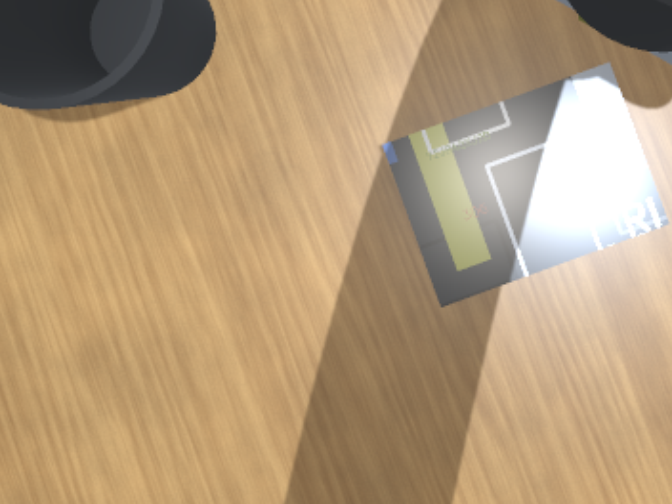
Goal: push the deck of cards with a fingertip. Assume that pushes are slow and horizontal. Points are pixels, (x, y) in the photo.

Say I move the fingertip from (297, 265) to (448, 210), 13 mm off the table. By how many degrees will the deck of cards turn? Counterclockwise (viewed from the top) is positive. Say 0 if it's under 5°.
0
